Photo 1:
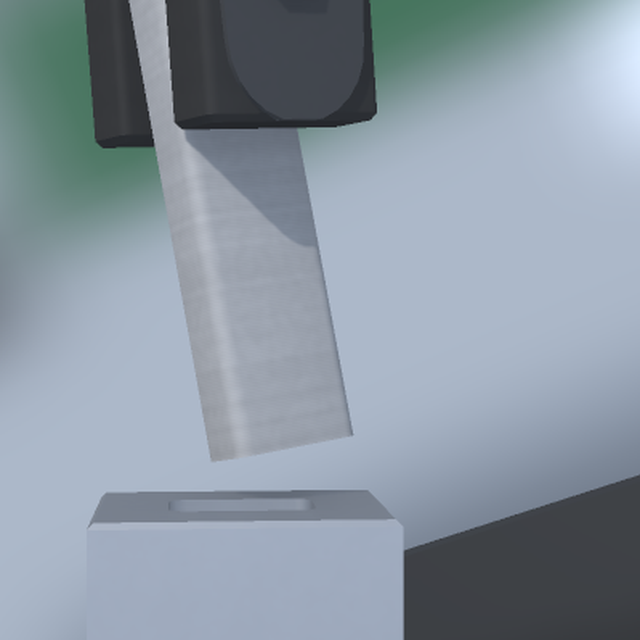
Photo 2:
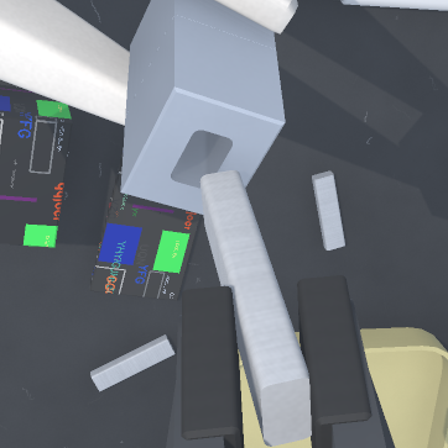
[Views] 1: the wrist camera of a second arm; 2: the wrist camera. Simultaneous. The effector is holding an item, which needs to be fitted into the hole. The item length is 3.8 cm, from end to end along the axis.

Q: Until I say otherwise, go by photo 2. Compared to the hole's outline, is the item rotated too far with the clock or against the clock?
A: against

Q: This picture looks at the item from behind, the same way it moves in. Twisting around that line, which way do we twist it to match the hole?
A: Clockwise.

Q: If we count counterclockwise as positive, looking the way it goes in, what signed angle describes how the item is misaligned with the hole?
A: 27°

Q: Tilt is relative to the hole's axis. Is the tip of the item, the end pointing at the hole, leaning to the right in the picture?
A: No

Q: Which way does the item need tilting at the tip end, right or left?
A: Right

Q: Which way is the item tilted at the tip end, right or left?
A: Left

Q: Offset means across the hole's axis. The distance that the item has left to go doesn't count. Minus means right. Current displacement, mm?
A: -2.6 mm

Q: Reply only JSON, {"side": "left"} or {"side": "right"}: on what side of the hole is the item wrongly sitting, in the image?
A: {"side": "right"}

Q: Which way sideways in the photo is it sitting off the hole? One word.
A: right

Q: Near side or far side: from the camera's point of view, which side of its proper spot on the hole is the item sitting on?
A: Far side

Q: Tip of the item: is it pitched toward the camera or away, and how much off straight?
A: Away, 7°

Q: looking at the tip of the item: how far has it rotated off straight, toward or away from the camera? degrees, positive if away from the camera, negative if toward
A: +7°

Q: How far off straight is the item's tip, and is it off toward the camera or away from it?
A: 7°, away from the camera
